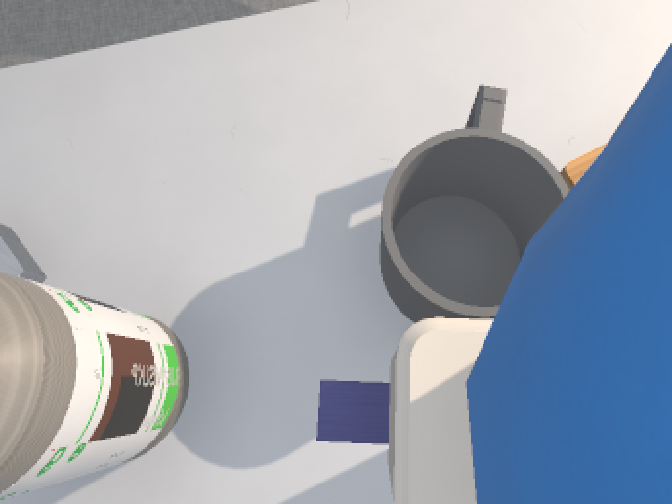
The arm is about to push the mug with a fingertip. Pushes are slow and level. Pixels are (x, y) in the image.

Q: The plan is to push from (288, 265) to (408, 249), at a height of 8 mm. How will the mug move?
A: It slides along with almost no turn.
